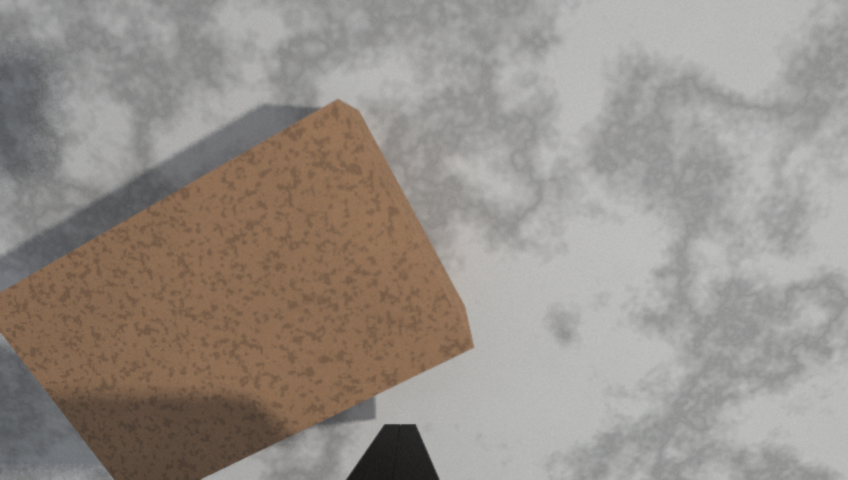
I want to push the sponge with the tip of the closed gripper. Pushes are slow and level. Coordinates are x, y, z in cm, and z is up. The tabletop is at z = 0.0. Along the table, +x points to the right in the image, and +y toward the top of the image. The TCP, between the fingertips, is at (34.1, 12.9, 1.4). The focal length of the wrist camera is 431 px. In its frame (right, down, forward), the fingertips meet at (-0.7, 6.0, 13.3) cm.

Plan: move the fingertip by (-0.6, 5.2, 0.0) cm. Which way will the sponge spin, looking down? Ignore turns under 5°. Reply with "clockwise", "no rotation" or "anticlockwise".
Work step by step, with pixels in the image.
The push goes from (400, 433) to (377, 270).
In the image, it goes mostly up.
The center of mass is at (250, 305).
The push's line passes right of the center of mass.
Pushing up, right of the center of mass, turns it counterclockwise.
Answer: anticlockwise

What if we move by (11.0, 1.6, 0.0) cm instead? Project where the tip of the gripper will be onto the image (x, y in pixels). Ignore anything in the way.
(770, 388)
